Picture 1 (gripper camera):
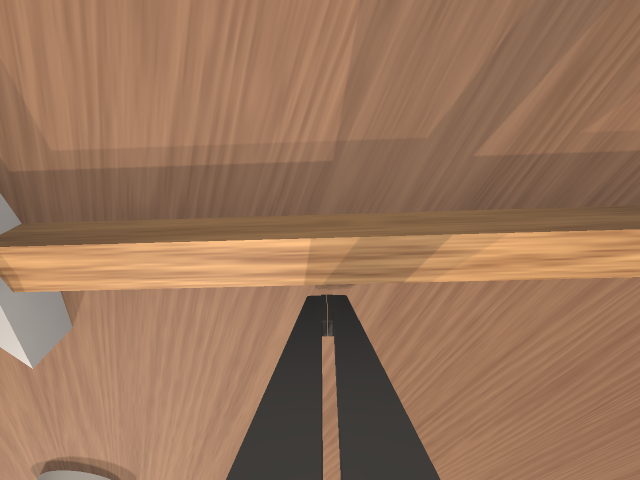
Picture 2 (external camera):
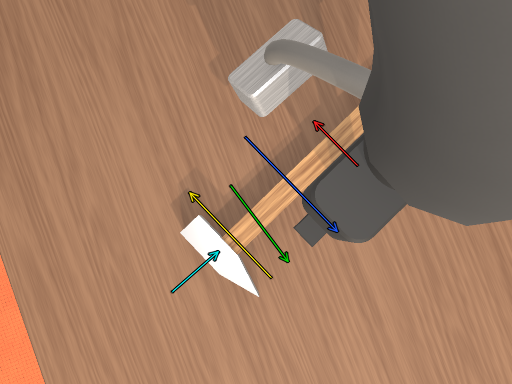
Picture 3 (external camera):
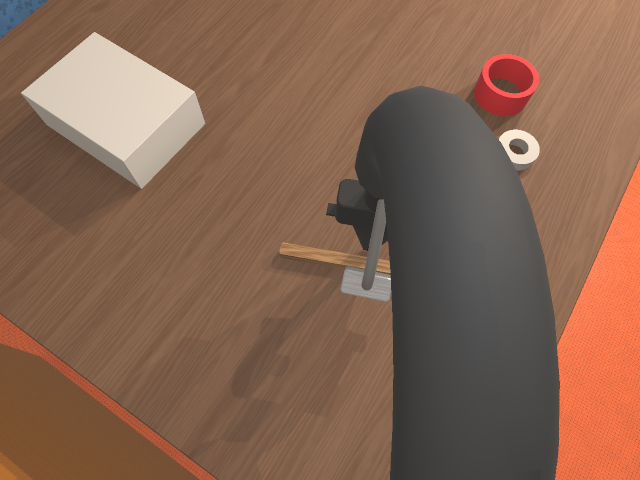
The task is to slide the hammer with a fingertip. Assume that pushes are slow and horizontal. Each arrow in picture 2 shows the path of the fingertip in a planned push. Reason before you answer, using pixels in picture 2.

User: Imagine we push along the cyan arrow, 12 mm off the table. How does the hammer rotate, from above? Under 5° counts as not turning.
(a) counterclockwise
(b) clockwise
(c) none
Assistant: Center of mass: (237, 234)
Path: (172, 291) to (218, 251)
The line of the push goes through the center of mass.
That leaves almost no lever to turn it.
Answer: c
